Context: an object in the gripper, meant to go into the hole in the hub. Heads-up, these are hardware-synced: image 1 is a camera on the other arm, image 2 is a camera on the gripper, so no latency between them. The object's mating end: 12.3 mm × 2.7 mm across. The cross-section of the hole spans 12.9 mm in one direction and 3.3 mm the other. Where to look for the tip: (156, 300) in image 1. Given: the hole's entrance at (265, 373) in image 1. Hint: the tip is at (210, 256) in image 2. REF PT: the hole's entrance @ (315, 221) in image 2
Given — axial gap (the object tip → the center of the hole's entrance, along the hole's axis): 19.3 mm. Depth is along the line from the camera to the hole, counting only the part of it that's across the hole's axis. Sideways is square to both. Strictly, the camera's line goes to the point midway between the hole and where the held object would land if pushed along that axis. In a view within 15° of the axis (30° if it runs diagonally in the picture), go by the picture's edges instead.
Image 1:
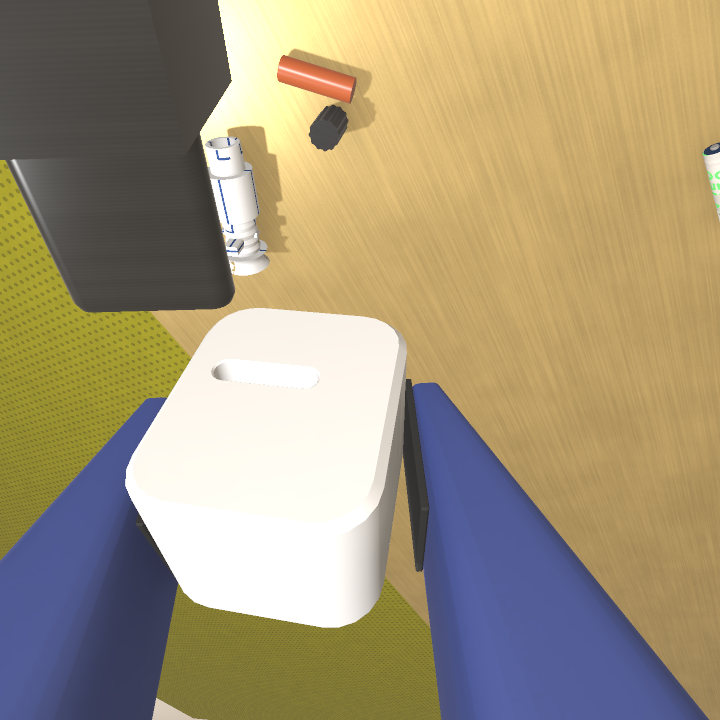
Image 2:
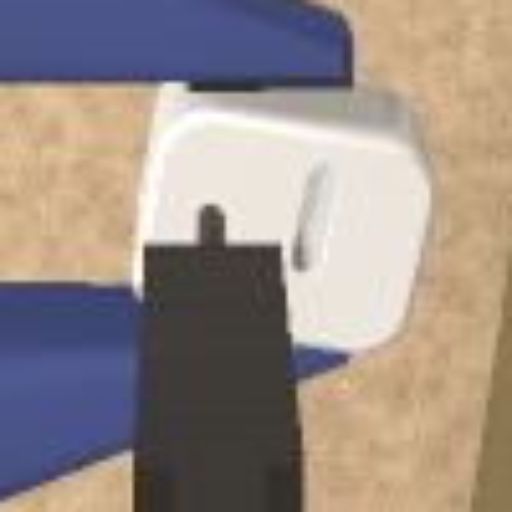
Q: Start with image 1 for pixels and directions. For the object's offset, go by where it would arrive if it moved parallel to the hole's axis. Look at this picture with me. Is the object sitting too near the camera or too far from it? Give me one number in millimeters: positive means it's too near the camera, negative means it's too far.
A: +10 mm
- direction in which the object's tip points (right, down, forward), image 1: [0.03, 0.74, 0.67]
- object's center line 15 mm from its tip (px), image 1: (82, 89)
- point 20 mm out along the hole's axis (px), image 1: (233, 217)
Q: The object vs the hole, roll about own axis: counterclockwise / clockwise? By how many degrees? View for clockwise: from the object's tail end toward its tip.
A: counterclockwise, 10°
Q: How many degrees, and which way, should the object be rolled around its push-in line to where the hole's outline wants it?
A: 10° clockwise.
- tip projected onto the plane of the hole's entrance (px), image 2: (209, 188)
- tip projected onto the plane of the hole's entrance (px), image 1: (211, 456)
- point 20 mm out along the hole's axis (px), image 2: (326, 294)
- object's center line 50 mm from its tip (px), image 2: (217, 504)
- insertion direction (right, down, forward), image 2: [-0.01, -0.30, 0.95]
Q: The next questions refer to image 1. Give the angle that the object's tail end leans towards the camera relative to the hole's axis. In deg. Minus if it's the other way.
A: 0
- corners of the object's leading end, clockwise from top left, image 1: (89, 293), (234, 289), (228, 308), (76, 312)
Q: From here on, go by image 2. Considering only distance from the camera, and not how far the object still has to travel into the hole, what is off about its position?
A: It is too close to the camera
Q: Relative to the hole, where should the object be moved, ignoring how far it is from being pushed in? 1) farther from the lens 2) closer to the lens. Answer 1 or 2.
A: 1
